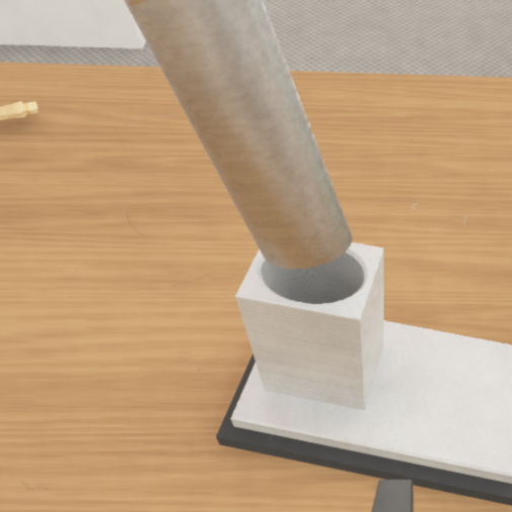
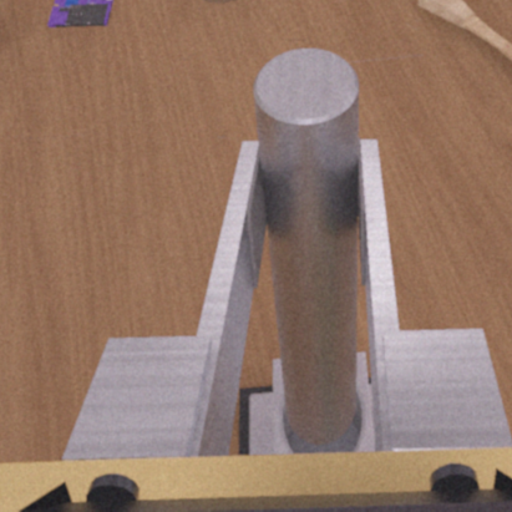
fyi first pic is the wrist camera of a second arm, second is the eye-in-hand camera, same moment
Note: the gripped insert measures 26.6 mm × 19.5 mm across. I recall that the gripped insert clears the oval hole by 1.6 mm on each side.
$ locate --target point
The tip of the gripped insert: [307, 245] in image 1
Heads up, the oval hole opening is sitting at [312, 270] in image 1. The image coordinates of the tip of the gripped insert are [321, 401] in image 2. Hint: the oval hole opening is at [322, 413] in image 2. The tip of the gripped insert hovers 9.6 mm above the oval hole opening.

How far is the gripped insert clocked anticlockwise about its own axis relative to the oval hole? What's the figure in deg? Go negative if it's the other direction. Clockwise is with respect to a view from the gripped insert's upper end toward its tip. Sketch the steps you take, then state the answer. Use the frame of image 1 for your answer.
Across its tip, its midline runs from [267, 245] to [348, 246]
Matched to the oval hole, that would run from [266, 246] to [349, 244]
So it's rolled about 3° clockwise
=> -3
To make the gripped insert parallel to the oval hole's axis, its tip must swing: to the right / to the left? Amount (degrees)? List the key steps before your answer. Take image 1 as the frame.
Tip at [307, 245]
50 mm back along its center line: [223, 63]
If it were straight, that would be at [281, 67]
The difference has a component of 58.8 px to the left
At about 4.97 px/mm, that's 58.8 / 4.97 = 11.8 mm
Its upper end leans asin(11.8 / 50) = 14° that way, so its tip points to the right
=> Left, 14 degrees
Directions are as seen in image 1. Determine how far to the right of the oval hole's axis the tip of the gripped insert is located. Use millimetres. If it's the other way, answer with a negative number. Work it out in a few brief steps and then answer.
Tip at [307, 245], oval hole at [312, 270]
Gap along the axis ≈ 9.6 mm
Pushed straight in, it lands at [310, 270]
Its miss has a component of 1.6 px to the left
Scale that way ≈ 3.56 px/mm
Offset = 1.6 / 3.56 = 0.4 mm
=> -0.4
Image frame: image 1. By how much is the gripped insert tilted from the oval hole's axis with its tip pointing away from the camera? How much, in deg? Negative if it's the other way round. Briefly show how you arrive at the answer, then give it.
If it were straight, the gripped insert would be seen about 46° from end-on
It's seen about 54° from end-on
Its upper end leans 54 - 46 = 8° further from the camera, so its tip points nearer to the camera
=> -8
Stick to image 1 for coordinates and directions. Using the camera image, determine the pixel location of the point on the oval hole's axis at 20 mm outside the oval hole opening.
[304, 216]
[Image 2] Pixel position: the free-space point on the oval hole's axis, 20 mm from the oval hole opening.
[319, 390]
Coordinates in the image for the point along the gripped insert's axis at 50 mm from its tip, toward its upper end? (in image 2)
[315, 274]
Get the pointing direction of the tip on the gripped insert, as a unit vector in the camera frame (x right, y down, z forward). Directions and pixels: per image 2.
[-0.01, 0.79, 0.62]
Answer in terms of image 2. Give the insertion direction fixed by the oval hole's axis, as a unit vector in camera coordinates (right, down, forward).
[-0.01, 0.59, 0.80]
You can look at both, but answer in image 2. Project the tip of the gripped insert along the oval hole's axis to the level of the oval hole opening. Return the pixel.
[322, 412]
